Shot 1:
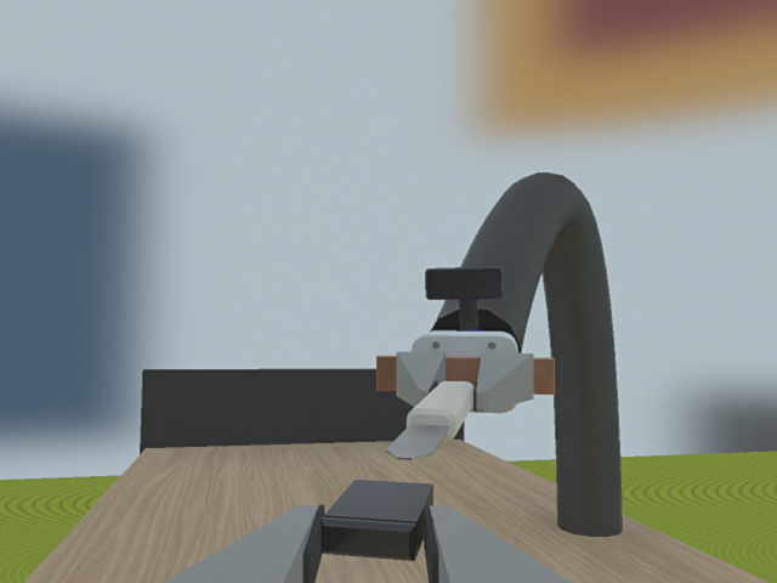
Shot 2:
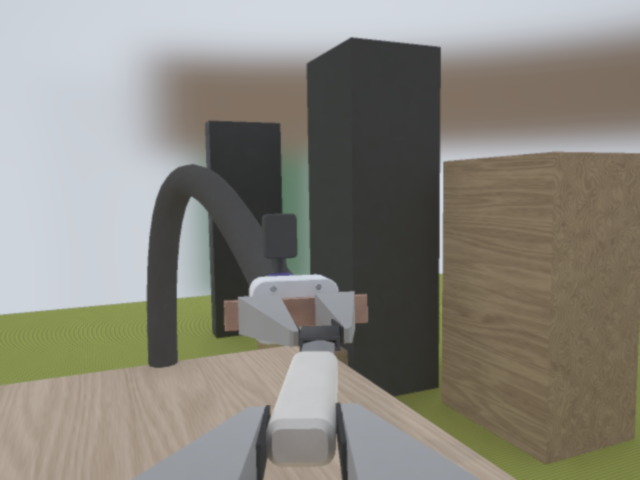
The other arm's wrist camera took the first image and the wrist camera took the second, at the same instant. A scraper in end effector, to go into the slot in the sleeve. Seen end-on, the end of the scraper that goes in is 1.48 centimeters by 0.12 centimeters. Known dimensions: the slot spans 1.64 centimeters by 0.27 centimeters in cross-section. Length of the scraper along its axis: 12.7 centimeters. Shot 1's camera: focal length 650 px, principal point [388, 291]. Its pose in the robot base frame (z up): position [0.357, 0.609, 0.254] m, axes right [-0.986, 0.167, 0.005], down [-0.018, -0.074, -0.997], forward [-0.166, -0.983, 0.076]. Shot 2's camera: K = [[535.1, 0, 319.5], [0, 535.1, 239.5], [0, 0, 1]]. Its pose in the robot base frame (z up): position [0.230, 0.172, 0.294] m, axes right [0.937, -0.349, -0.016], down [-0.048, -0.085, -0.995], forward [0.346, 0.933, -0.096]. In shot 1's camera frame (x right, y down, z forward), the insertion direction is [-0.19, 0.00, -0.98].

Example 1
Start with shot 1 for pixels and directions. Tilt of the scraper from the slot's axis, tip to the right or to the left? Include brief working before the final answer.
Tip at [404, 458]
50 mm back along its center line: [431, 425]
If it were straight, that would be at [426, 425]
The difference has a component of 4.3 px to the right
At about 2.65 px/mm, that's 4.3 / 2.65 = 1.6 mm
Its tail end leans asin(1.6 / 50) = 2° that way, so its tip points to the left
So: Left
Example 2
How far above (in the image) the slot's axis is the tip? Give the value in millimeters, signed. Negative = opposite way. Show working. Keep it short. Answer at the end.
Tip at [404, 458], slot at [393, 495]
Gap along the axis ≈ 18.4 mm
Pushed straight in, it lands at [392, 475]
Its miss has a component of 20.0 px toward the top of the picture
Scale that way ≈ 3.68 px/mm
Offset = 20.0 / 3.68 = 5.4 mm
So: 5.4
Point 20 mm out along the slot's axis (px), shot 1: [406, 475]
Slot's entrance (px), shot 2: [319, 344]
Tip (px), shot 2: [319, 341]
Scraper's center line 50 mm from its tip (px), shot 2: [314, 367]
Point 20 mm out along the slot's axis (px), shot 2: [319, 352]
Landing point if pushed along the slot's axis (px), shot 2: [320, 333]
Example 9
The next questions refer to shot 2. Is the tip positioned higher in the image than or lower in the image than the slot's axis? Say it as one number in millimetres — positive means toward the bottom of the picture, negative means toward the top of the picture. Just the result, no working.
-5.4
